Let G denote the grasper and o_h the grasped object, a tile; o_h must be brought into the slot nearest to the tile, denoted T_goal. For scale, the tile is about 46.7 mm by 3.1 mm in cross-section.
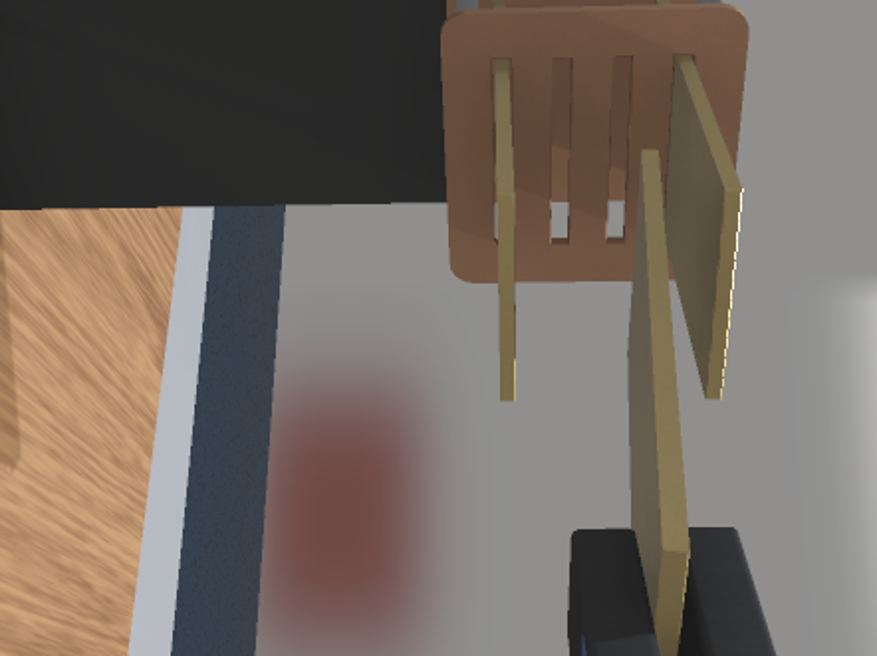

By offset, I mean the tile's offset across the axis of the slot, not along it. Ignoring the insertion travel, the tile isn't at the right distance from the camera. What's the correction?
Move it farther from the camera.

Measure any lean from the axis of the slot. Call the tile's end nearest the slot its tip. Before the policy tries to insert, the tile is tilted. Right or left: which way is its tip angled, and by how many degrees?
Right, 5.1 degrees

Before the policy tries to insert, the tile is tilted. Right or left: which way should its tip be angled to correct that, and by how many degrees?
Left, 5.1 degrees
